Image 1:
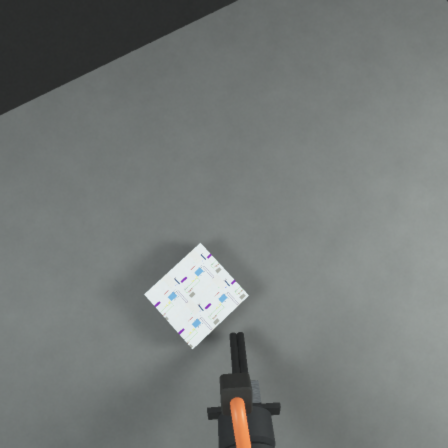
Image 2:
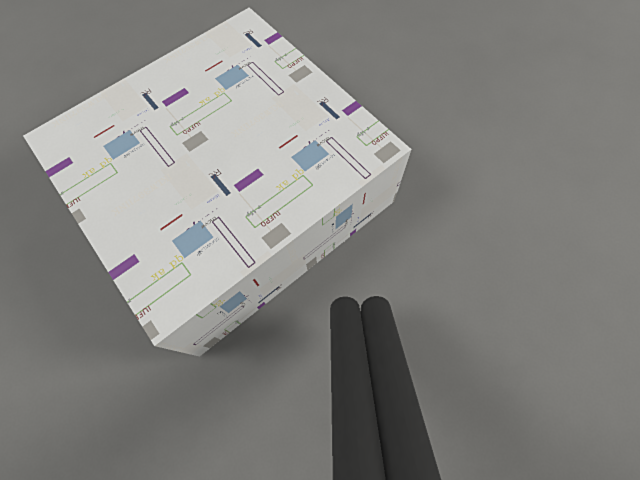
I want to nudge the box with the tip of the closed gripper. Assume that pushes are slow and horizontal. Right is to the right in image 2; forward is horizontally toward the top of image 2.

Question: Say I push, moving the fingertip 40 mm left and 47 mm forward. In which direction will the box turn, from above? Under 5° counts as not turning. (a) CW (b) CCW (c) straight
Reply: c
